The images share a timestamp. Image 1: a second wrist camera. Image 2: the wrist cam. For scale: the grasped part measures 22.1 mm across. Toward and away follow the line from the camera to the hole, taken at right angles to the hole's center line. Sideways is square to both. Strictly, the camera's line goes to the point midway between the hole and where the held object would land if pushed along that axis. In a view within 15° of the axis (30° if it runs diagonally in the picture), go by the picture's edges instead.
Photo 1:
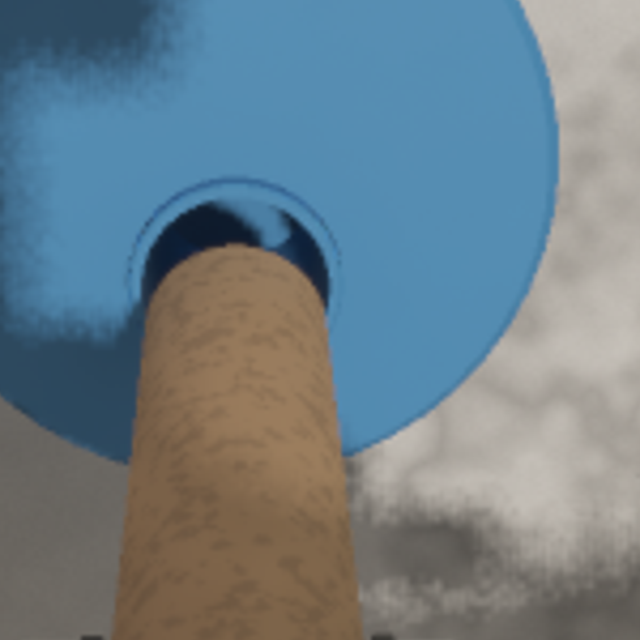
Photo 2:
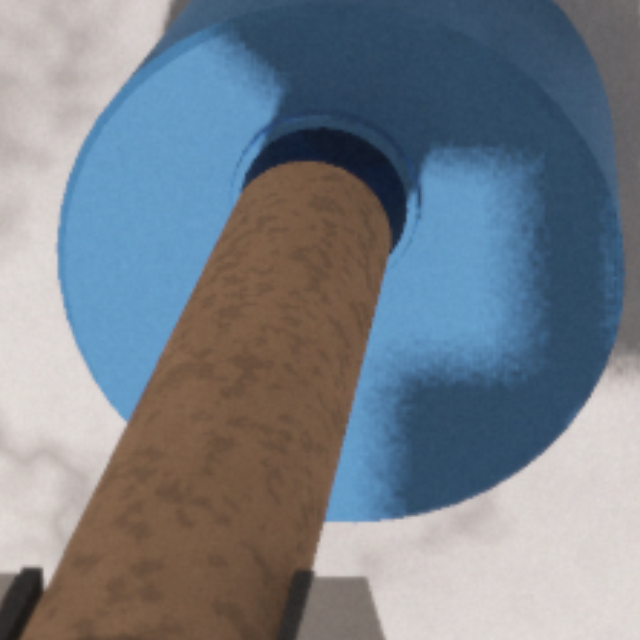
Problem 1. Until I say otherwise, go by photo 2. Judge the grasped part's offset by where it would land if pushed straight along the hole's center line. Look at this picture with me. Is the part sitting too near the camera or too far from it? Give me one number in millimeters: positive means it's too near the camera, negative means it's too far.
+0.8 mm
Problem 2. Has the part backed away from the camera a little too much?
No
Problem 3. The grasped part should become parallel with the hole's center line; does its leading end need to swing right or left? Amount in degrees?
0 degrees
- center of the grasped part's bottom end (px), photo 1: (236, 332)
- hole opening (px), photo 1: (235, 288)
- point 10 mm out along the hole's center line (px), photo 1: (235, 316)
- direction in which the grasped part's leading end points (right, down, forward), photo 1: [-0.02, -0.42, 0.91]
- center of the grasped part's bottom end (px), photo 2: (309, 237)
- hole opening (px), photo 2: (323, 206)
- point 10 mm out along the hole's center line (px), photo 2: (314, 233)
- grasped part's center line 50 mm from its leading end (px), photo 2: (243, 419)
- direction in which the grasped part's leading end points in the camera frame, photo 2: [0.02, -0.34, 0.94]
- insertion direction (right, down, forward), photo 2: [0.02, -0.34, 0.94]
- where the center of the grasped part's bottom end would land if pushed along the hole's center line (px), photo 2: (323, 200)
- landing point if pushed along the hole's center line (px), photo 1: (236, 294)
